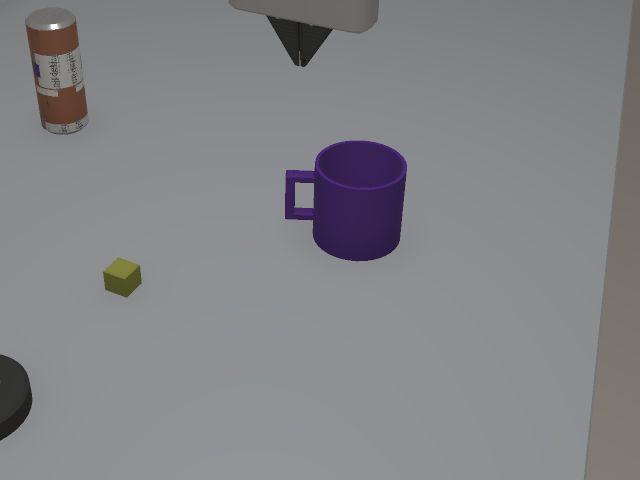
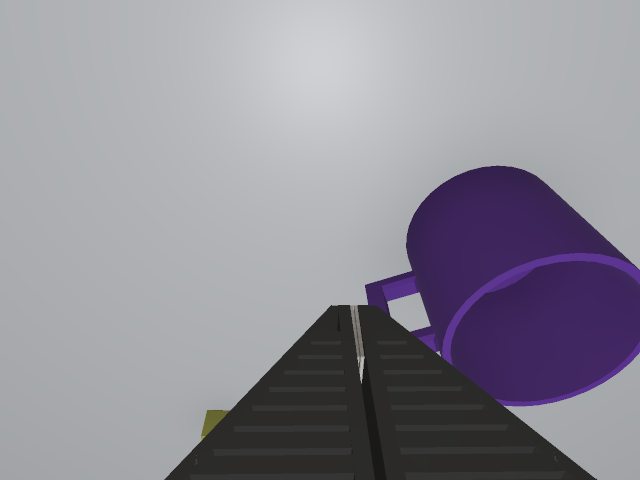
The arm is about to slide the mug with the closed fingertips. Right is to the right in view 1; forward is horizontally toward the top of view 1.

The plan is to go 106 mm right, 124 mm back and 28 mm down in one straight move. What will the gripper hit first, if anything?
Nothing
